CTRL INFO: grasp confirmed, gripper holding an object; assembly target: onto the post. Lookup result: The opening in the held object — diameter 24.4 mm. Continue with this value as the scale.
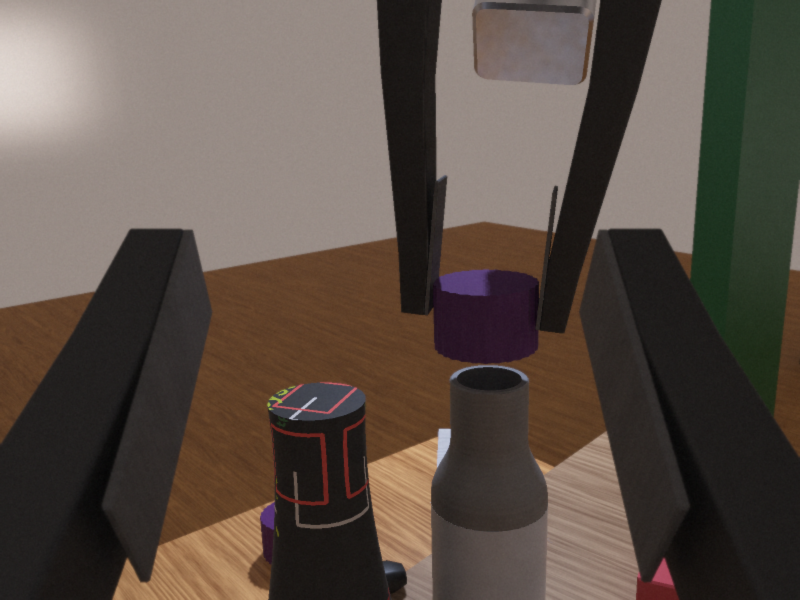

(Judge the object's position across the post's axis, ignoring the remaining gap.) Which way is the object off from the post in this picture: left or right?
left
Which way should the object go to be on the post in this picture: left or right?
right
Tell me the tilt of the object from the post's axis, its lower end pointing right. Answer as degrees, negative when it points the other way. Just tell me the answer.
0.5
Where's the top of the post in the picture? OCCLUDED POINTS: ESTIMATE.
(489, 378)
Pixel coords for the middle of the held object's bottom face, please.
(485, 345)
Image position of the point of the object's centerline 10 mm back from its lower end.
(485, 312)
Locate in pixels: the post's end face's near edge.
(489, 392)
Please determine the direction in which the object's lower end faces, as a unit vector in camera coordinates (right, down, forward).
[0.04, 0.96, 0.28]
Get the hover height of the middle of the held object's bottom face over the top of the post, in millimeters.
10
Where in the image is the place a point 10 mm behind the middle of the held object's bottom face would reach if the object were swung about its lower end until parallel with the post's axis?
(485, 312)
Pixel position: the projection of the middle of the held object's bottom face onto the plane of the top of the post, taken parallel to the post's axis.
(485, 378)
